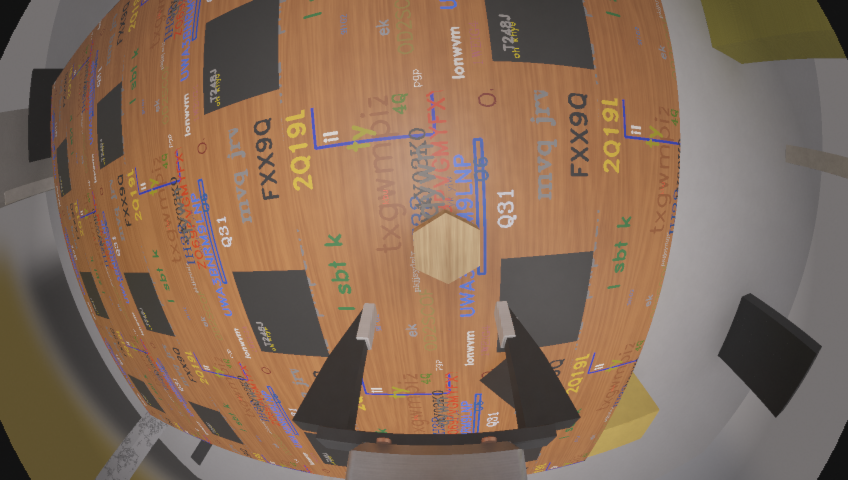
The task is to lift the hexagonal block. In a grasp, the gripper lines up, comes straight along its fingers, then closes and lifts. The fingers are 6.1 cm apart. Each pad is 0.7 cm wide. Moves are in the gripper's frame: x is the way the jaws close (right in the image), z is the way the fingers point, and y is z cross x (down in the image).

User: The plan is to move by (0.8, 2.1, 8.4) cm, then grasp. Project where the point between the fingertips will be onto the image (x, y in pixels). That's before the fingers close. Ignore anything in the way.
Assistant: (444, 248)

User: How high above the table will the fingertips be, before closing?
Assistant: 0.3 cm

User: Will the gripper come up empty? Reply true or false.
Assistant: false

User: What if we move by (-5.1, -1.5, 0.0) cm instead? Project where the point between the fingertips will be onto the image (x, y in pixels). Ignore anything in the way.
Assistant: (333, 287)

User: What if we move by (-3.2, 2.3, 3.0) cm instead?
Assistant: (386, 299)

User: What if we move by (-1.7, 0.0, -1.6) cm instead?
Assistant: (400, 333)

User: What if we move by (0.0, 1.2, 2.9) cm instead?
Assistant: (435, 288)
